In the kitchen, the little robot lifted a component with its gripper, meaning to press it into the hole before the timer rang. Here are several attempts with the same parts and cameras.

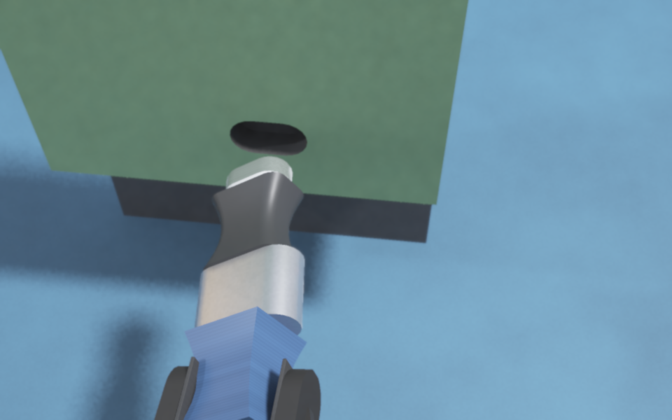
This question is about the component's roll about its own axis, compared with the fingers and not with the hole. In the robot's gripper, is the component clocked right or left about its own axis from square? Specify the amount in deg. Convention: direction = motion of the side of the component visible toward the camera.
Left, 18 degrees
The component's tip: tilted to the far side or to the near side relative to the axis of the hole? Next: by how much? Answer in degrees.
Far side, 3 degrees
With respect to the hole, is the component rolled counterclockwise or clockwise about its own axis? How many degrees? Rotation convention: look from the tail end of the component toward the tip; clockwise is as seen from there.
Counterclockwise, 33 degrees
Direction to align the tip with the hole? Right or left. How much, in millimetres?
Right, 0.4 mm
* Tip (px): (259,174)
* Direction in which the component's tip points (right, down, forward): [0.01, -0.79, 0.61]

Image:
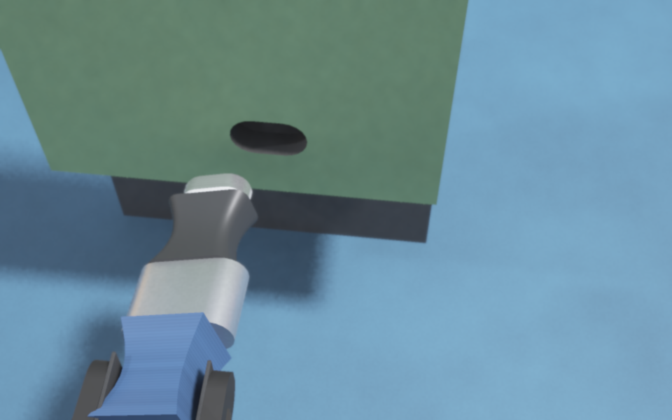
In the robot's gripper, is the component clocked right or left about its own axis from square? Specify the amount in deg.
Left, 15 degrees
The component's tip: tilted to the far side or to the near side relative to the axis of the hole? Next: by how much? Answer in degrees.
Far side, 5 degrees
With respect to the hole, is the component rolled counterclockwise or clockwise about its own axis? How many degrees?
Counterclockwise, 15 degrees
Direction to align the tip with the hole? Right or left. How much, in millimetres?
Right, 9.4 mm
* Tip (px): (219,187)
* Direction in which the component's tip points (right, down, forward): [0.12, -0.74, 0.66]

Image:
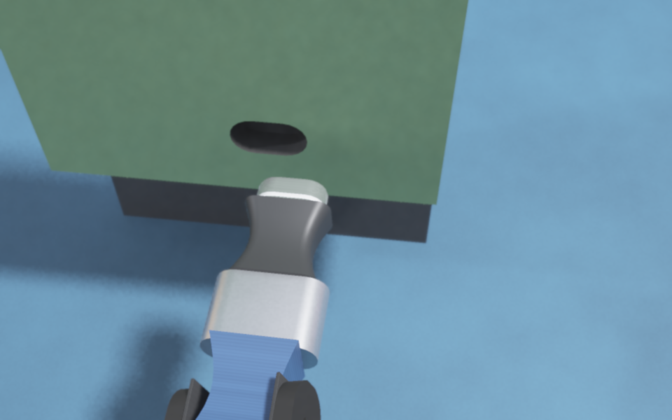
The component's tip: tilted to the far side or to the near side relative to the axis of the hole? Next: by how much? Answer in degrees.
Near side, 1 degree
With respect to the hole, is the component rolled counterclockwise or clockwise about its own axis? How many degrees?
Counterclockwise, 3 degrees
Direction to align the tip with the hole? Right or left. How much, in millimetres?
Left, 8.7 mm
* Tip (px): (294,190)
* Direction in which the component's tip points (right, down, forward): [0.15, -0.81, 0.57]

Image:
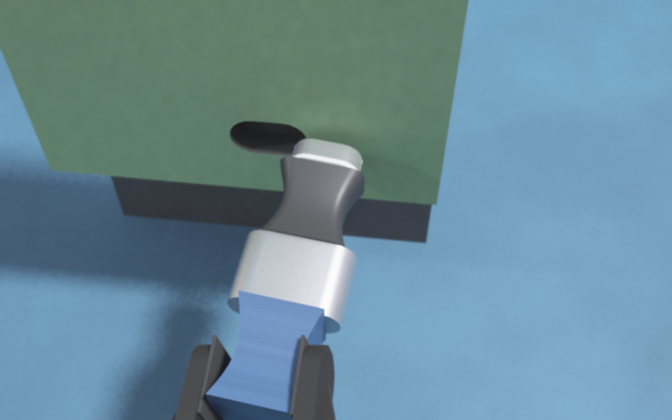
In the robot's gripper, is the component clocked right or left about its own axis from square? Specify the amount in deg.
Right, 12 degrees
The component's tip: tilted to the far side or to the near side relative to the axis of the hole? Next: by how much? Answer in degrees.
Near side, 7 degrees
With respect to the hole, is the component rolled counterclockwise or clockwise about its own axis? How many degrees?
Clockwise, 1 degree
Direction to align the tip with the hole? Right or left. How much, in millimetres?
Left, 15.7 mm
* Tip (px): (329,152)
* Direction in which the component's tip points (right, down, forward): [0.23, -0.84, 0.49]
